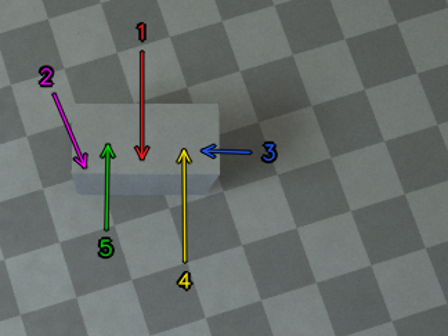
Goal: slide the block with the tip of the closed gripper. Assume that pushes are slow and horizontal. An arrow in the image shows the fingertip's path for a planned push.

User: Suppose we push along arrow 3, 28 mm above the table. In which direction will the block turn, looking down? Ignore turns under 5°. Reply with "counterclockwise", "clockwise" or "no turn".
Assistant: no turn
